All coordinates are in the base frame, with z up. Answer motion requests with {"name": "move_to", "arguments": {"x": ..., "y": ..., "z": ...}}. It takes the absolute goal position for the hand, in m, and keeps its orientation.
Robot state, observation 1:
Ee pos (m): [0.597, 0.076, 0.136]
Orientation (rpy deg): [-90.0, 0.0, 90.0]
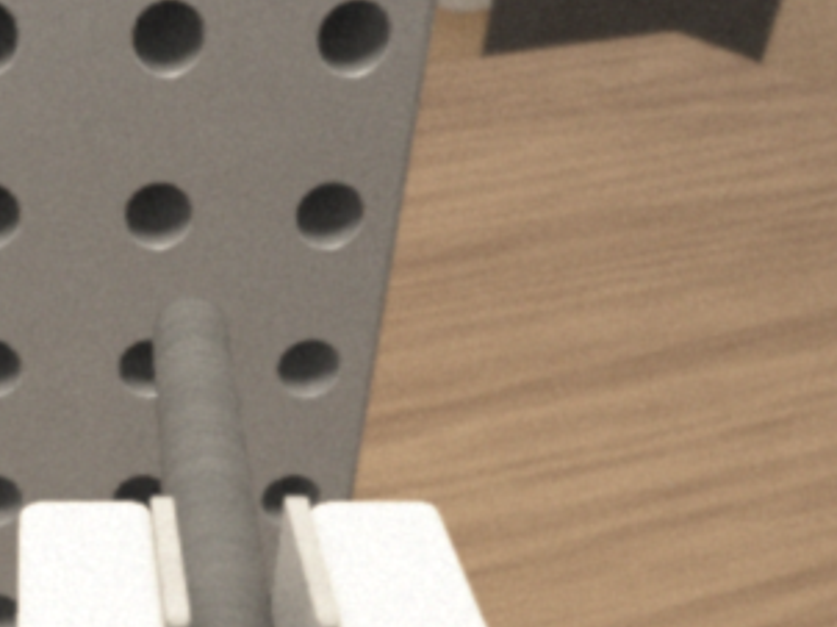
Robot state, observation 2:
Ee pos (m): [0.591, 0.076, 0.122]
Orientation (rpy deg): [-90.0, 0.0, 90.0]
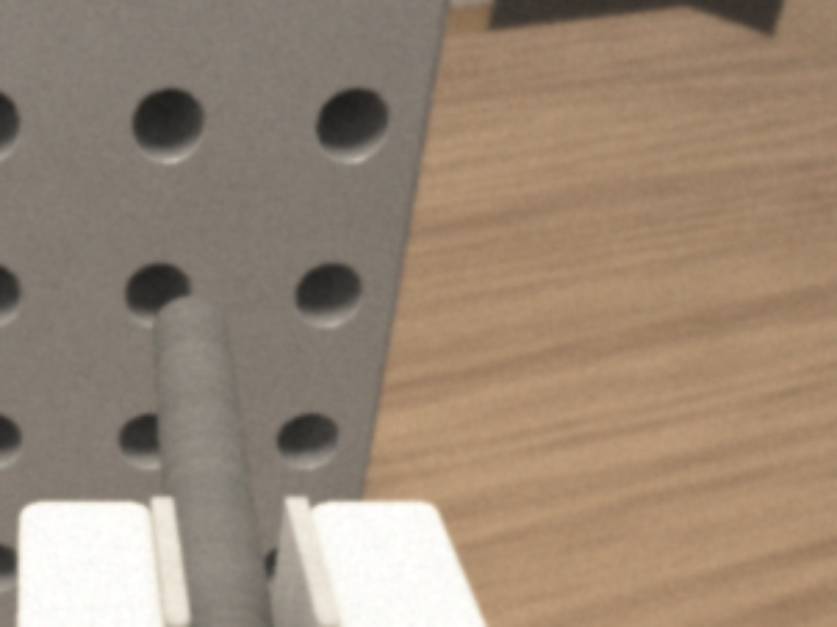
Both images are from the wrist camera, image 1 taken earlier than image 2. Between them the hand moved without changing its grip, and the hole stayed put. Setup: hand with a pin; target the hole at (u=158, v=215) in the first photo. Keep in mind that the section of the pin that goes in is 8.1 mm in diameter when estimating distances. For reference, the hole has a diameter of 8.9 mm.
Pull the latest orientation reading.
[-90.0, 0.0, 90.0]
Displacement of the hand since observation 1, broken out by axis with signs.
[-0.006, 0.000, -0.014]
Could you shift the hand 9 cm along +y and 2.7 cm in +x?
{"name": "move_to", "arguments": {"x": 0.618, "y": 0.166, "z": 0.122}}
